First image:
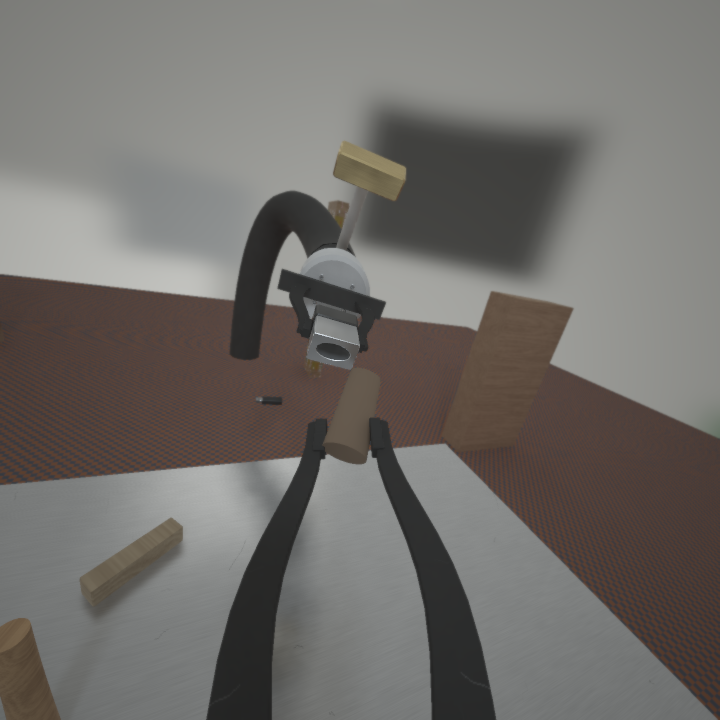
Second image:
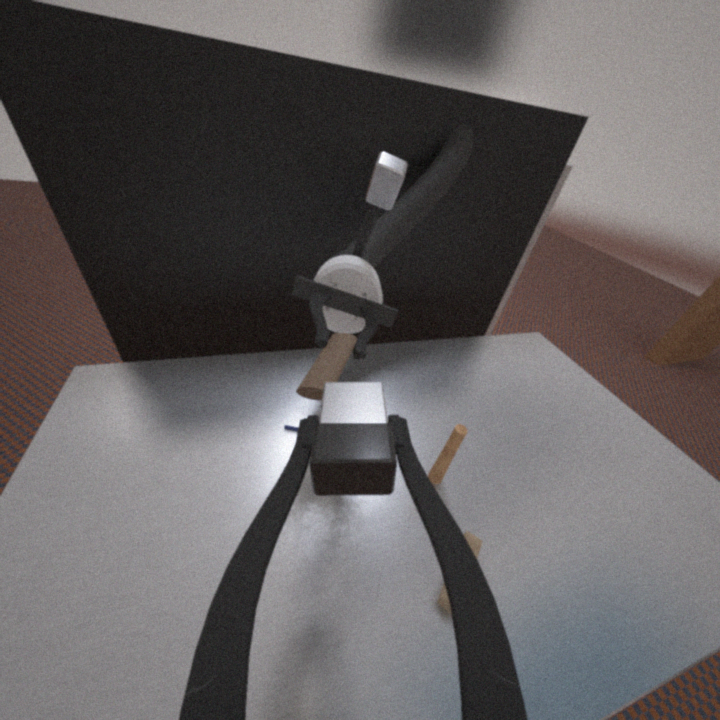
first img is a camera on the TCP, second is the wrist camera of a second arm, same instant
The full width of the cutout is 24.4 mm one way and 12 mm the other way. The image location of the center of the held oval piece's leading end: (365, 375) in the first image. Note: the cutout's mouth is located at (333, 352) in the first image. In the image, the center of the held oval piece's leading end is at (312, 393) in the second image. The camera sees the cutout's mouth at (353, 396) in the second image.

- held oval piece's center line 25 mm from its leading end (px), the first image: (360, 394)
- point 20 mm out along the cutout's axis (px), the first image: (333, 366)
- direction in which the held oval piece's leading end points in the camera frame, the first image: [0.15, -0.42, 0.89]
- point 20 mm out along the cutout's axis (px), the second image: (353, 376)
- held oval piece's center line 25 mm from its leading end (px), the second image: (325, 372)
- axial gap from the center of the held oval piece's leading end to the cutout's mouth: 10.4 mm
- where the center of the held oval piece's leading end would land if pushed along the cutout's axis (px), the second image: (310, 404)
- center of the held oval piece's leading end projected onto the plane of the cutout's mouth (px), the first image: (364, 368)

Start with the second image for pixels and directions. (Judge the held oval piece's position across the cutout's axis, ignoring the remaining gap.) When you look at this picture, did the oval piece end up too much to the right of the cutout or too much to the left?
left

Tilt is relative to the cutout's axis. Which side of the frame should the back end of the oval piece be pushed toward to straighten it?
Left

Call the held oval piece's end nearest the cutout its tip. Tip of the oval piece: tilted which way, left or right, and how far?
13° to the left

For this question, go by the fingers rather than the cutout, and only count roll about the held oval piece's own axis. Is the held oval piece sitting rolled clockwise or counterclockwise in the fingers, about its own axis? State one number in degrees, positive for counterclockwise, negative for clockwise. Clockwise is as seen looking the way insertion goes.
-19

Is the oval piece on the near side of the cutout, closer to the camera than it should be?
No

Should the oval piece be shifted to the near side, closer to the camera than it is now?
Yes

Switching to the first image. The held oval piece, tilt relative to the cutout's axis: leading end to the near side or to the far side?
far side

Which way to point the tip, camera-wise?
Toward the camera.
